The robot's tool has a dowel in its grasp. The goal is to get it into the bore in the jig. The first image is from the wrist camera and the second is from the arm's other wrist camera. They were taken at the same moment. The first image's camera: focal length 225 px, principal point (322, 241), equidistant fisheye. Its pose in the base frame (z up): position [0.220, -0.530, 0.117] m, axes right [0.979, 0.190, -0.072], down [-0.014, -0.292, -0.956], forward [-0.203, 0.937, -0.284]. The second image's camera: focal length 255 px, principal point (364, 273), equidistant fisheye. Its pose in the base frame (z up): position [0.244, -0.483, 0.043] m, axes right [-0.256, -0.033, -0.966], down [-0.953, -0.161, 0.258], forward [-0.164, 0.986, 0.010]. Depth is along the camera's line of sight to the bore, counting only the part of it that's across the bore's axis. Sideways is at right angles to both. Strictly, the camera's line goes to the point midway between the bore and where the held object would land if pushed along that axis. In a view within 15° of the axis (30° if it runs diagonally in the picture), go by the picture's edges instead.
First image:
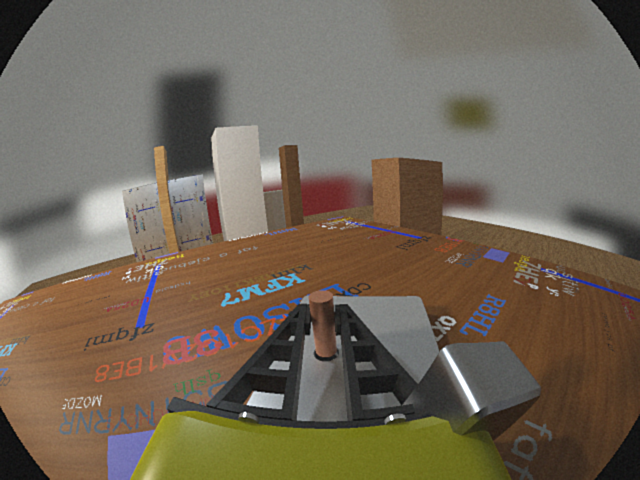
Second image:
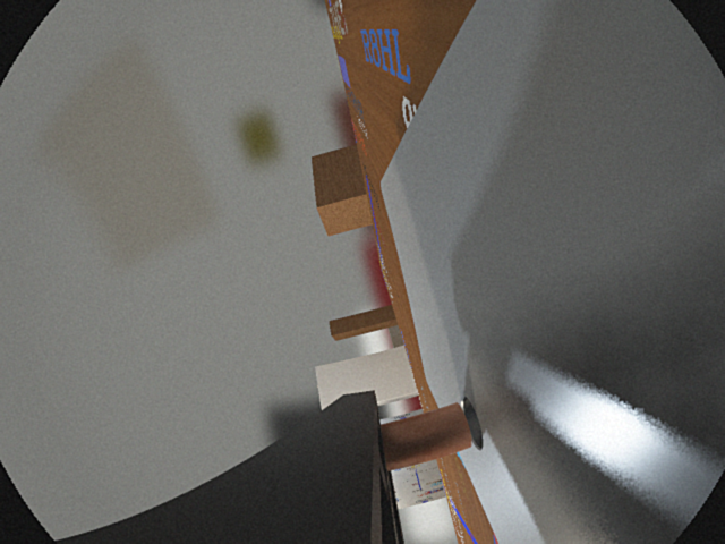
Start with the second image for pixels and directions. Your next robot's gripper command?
It's lined up and straight, so slide it straight in.
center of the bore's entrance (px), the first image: (326, 352)
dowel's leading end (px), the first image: (326, 349)
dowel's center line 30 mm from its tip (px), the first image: (321, 302)
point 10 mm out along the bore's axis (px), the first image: (325, 339)
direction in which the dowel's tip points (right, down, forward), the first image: [0.08, 0.96, 0.27]
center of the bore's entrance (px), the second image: (471, 423)
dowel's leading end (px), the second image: (463, 425)
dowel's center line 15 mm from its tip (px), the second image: (397, 444)
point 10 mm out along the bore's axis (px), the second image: (428, 437)
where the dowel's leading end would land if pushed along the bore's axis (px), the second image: (470, 422)
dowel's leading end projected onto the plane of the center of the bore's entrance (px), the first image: (326, 352)
